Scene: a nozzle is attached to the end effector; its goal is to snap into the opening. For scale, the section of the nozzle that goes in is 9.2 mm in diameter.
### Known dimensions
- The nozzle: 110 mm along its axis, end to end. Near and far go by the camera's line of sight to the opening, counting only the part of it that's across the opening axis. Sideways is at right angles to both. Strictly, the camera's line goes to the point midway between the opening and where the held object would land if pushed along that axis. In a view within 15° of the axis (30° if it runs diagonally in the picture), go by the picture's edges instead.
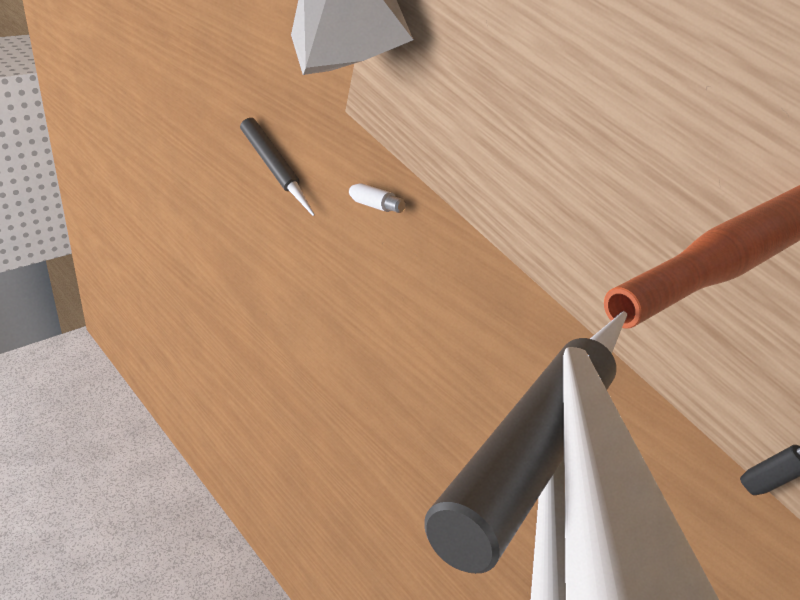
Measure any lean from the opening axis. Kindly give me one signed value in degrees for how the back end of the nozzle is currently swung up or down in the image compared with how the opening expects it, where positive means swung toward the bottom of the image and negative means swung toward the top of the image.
+11°
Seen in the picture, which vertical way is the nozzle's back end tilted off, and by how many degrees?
Down, 11°
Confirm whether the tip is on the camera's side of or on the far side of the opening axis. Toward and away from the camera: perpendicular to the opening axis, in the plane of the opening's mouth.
Camera's side
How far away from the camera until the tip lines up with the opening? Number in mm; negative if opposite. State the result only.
2
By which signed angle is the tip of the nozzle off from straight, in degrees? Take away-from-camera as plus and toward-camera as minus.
+15°
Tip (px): (623, 314)
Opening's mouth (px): (621, 308)
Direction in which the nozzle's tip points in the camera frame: [0.51, -0.35, 0.78]
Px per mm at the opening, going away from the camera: 2.6
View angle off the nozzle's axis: 27°
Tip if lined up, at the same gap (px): (615, 311)
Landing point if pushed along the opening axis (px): (630, 311)
